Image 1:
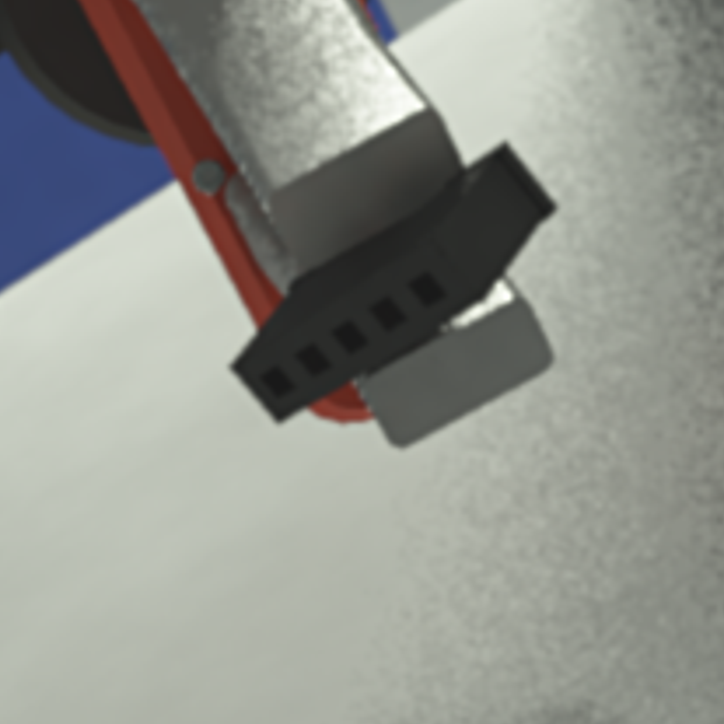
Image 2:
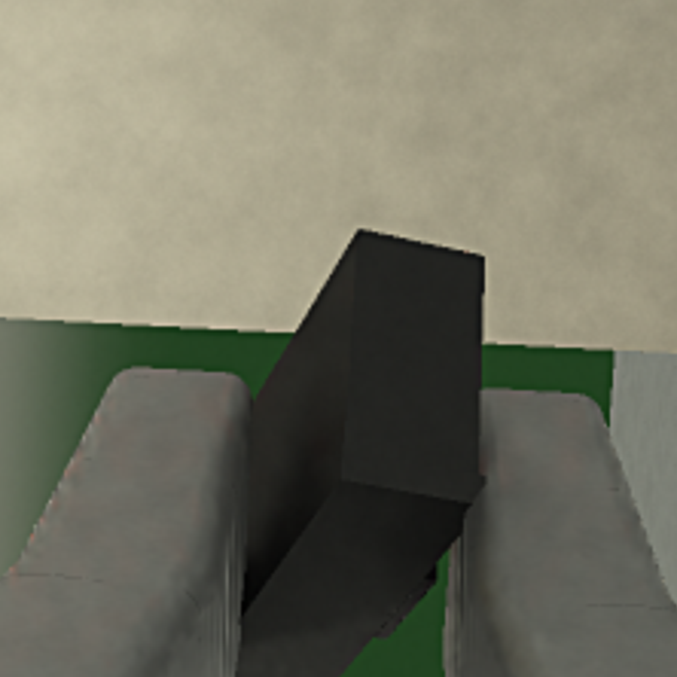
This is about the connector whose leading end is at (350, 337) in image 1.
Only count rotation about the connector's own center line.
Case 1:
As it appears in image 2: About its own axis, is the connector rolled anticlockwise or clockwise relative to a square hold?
Clockwise
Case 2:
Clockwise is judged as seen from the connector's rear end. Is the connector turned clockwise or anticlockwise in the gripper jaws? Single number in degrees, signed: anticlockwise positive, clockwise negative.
-15.8
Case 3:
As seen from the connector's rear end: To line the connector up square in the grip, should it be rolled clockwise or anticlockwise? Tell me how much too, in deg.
15.8° anticlockwise
